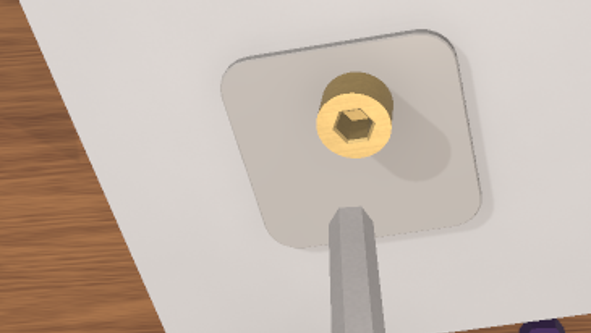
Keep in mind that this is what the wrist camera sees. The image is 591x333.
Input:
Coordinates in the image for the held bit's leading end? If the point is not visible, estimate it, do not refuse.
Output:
[350, 221]

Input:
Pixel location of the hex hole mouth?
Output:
[353, 126]

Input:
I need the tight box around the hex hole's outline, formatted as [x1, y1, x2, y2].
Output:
[336, 111, 371, 141]

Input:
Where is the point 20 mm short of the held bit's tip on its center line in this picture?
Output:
[355, 287]

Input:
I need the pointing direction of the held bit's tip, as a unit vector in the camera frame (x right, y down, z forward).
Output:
[-0.14, -0.46, 0.88]

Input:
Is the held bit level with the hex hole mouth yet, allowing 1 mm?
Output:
No

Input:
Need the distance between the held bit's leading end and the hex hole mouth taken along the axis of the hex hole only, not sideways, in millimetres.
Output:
42.7

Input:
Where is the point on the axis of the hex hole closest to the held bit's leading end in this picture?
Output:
[335, 236]

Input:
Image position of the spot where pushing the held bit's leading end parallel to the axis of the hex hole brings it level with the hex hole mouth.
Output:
[366, 113]

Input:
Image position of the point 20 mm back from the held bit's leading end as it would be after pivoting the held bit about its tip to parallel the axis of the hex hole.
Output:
[340, 291]

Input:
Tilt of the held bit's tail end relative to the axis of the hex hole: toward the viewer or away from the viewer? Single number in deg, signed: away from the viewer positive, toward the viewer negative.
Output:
-3

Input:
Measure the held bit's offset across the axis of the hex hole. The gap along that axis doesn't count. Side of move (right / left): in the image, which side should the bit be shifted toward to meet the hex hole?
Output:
Left

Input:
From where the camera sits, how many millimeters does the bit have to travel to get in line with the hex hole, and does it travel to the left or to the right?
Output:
2.4 mm, to the left

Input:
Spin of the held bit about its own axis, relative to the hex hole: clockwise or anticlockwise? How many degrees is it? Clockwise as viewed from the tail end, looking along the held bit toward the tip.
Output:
11° clockwise

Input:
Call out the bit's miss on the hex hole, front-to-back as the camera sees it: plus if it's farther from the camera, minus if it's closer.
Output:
-3.9 mm

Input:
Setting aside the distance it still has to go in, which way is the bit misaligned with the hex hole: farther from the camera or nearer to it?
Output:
Nearer

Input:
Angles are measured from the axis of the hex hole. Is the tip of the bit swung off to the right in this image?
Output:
No.

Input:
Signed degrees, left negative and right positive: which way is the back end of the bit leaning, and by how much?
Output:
+7°
